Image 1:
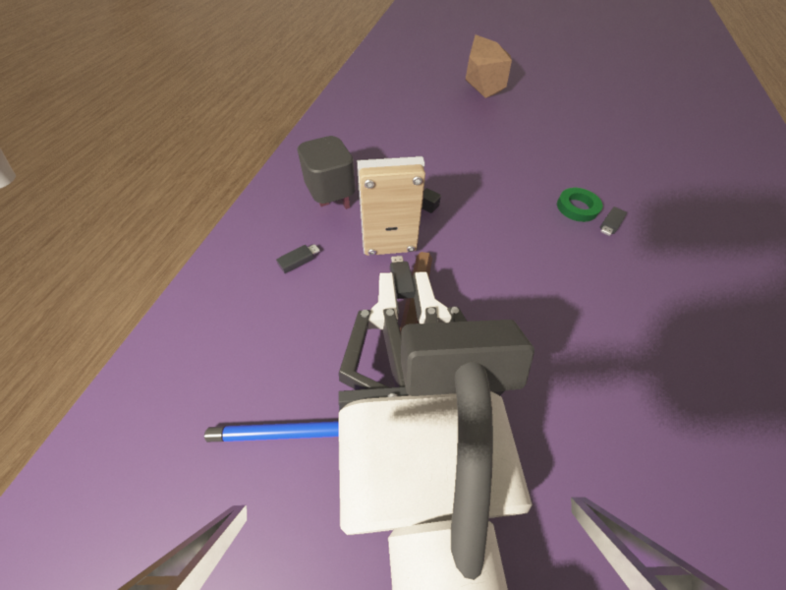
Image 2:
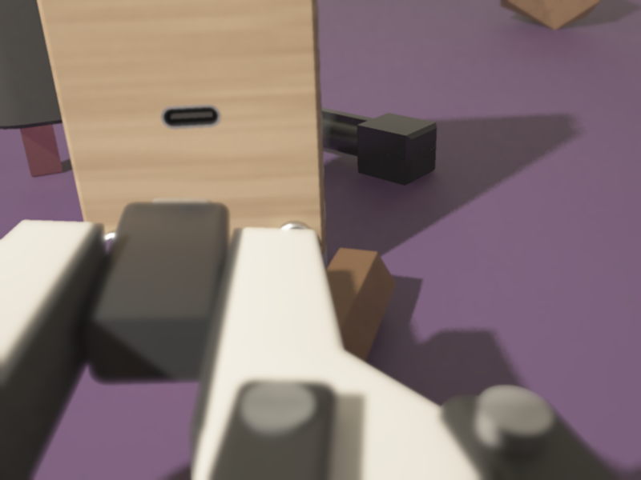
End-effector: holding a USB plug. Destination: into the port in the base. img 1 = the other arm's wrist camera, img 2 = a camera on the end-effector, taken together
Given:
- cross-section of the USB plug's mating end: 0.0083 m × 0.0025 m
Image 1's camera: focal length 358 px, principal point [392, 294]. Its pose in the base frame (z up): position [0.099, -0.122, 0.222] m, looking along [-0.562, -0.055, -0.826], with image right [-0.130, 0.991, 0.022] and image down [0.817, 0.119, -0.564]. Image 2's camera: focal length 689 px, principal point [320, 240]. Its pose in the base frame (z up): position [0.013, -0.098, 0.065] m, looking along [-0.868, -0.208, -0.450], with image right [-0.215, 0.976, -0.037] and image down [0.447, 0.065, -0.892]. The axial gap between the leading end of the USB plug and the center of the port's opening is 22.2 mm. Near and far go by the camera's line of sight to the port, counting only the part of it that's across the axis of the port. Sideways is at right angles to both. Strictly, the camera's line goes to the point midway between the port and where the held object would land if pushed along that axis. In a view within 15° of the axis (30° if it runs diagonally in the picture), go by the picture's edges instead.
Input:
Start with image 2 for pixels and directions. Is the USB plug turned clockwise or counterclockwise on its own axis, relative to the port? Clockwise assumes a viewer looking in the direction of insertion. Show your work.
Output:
Across its leading end, its midline runs from [151, 205] to [212, 205]
Matched to the port, that would run from [151, 208] to [212, 203]
So it's rolled about 5° clockwise
Final answer: clockwise

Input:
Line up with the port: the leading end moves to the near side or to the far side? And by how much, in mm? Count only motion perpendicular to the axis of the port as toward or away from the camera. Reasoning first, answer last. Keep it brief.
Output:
Image 2: leading end at [182, 205], port at [190, 116]
Image 1: leading end at [396, 257], port at [391, 228]
Let g be the gap along the axis, d the offset away from image 2's camera, and s the offset to the right in image 2
s ≈ 3.3 mm
In image 2 it looks 11.4 mm out along the axis: 0.31 g + 0.95 d - 0.04 s = 11.4
In image 1 it looks 20.1 mm out along the axis: 0.72 g + 0.58 d + 0.39 s = 20.1
Solving: g = 22.2 mm, d = 4.9 mm
Final answer: near side, 4.9 mm

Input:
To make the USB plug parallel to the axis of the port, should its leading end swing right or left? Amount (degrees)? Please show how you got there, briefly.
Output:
Leading end at [182, 205]
30 mm back along its center line: [158, 333]
If it were straight, that would be at [140, 331]
The difference has a component of 16.9 px right
At about 10.57 px/mm, that's 16.9 / 10.57 = 1.6 mm
Its back end leans asin(1.6 / 30) = 3° that way, so its leading end points left
Final answer: right, 3 degrees

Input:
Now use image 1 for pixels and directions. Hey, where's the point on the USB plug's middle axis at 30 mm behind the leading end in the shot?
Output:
[405, 291]

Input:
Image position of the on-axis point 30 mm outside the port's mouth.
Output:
[397, 260]

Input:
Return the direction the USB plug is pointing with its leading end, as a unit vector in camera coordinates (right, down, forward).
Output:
[-0.19, -0.82, 0.54]

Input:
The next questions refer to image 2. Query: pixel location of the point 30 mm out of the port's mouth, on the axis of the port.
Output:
[160, 188]

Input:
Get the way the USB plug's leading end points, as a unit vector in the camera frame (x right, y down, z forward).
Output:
[-0.10, -0.45, 0.88]

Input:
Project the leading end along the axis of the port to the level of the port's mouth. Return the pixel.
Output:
[200, 151]

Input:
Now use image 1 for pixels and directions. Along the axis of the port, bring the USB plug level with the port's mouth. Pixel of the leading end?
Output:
[392, 234]

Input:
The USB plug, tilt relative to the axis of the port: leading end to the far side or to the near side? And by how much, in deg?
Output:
near side, 1 degree
